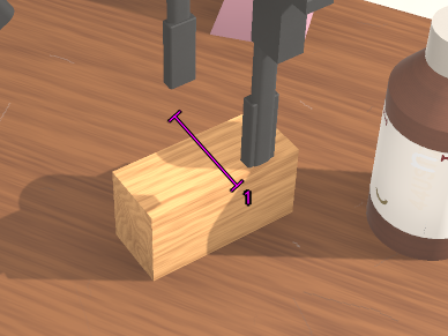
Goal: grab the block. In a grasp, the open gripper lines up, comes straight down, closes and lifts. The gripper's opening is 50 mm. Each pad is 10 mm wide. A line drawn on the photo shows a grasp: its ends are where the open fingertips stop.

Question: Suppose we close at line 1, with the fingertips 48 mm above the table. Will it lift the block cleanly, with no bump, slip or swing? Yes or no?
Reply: No
